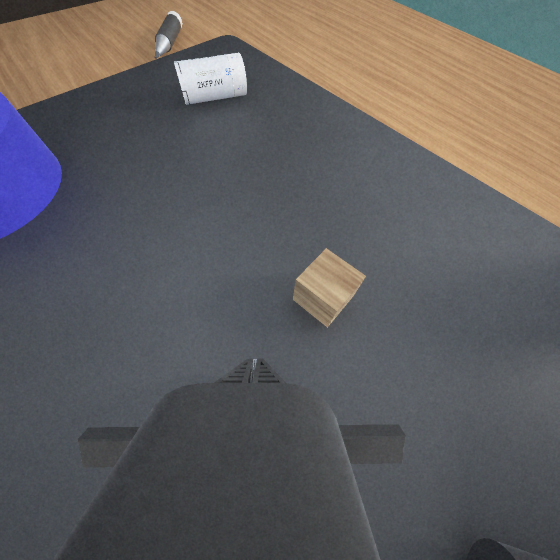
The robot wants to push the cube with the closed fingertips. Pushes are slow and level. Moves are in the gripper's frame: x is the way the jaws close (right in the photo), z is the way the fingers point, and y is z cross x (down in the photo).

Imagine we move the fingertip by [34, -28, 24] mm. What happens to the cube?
It slides along with almost no turn.

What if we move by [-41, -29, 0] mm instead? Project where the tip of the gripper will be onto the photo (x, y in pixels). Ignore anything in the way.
[170, 314]
